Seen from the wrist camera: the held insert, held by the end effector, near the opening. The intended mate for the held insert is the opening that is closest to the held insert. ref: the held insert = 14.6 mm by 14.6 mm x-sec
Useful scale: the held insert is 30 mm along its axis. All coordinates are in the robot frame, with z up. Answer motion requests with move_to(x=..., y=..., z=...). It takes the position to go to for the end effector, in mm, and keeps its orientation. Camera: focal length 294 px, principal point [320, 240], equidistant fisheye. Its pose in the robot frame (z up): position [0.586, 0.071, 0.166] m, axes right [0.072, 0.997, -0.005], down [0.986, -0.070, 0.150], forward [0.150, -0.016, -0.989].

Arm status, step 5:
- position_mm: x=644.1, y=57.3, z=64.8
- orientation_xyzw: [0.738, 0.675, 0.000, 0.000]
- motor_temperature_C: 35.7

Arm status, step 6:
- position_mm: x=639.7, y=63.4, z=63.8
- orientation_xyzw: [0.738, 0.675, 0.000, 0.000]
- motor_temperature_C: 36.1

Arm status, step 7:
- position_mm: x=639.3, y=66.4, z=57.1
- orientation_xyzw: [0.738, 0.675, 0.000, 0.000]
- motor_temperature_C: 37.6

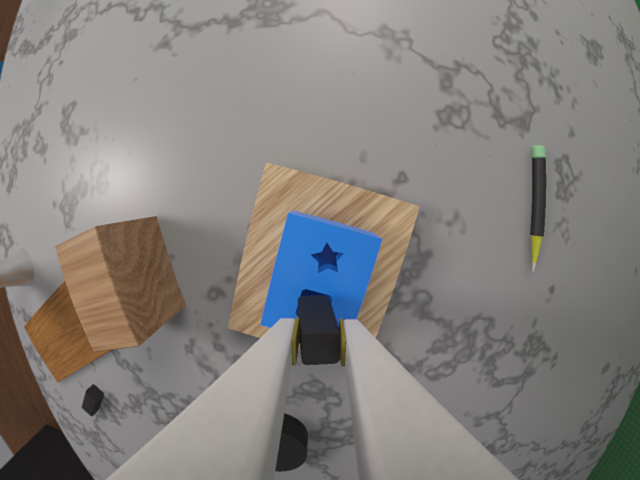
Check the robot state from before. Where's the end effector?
x=639.3, y=66.4, z=57.1
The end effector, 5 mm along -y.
move_to(x=639.3, y=61.4, z=57.1)
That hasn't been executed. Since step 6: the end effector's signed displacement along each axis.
x=-0.4, y=3.0, z=-6.7
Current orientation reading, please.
[0.738, 0.675, 0.000, 0.000]
